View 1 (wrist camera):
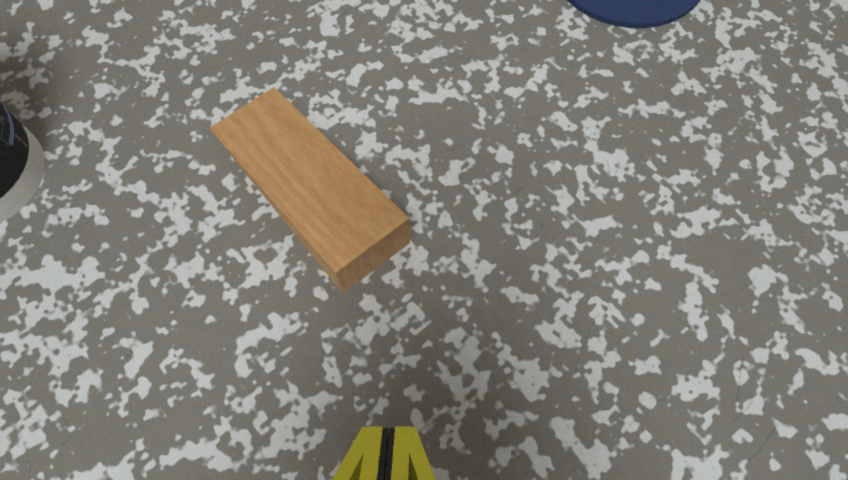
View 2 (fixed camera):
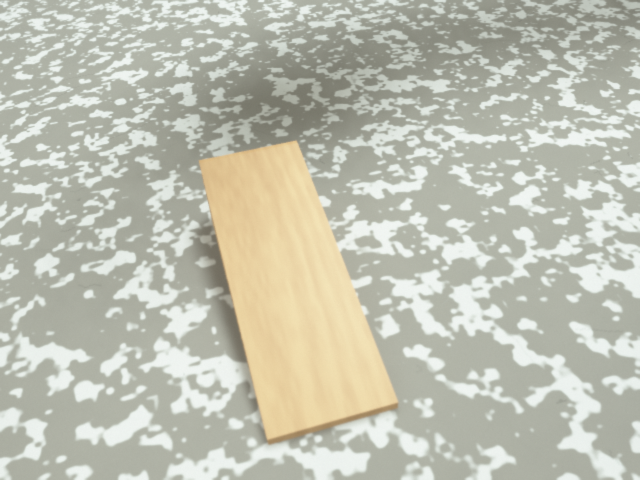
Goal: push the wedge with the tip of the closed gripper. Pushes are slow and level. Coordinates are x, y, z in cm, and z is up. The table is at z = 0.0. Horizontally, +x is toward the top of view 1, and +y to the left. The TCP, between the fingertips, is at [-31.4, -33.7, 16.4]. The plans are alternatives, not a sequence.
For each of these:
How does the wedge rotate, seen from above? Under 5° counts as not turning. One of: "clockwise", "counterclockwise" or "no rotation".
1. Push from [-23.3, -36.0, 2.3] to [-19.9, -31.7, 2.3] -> no rotation
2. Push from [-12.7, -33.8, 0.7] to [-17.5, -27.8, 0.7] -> counterclockwise
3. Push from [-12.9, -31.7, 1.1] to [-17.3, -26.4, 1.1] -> counterclockwise
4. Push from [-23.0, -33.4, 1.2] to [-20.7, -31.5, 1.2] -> no rotation
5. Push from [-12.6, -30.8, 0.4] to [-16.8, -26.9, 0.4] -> counterclockwise
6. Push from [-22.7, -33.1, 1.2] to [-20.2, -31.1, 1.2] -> no rotation
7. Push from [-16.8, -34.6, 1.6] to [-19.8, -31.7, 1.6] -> clockwise
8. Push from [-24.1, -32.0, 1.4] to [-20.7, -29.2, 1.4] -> clockwise
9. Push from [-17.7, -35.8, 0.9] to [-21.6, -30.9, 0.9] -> clockwise
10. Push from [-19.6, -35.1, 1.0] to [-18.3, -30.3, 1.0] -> clockwise
